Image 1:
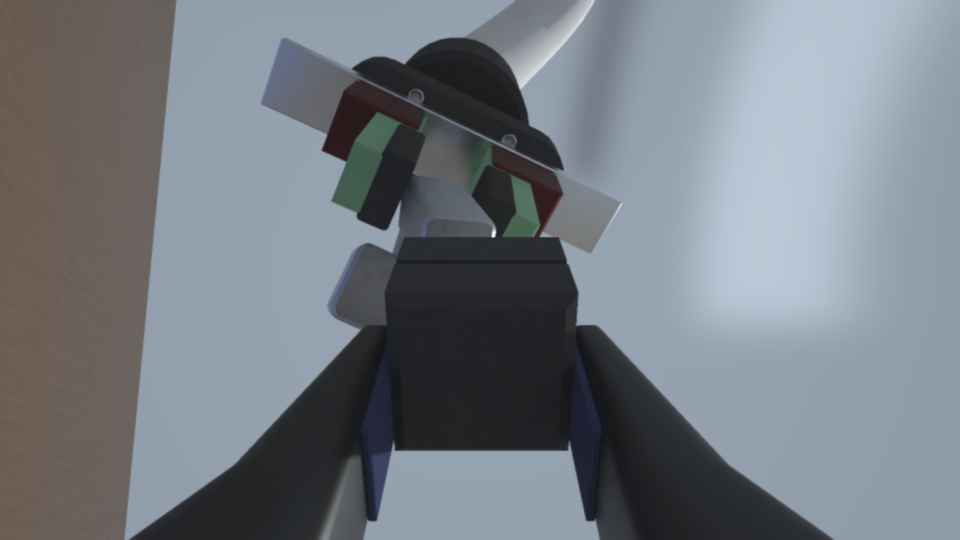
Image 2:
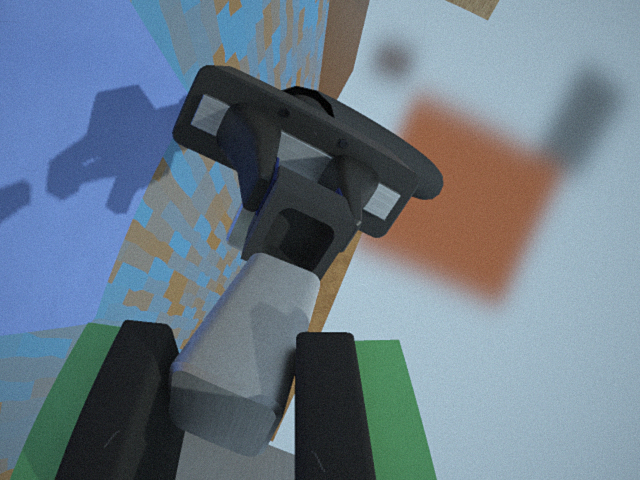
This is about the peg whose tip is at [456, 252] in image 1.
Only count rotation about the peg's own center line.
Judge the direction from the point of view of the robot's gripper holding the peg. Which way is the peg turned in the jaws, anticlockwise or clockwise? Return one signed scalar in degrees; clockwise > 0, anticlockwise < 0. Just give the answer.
17
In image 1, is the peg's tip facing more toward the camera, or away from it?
Toward
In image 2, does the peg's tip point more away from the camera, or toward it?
Away
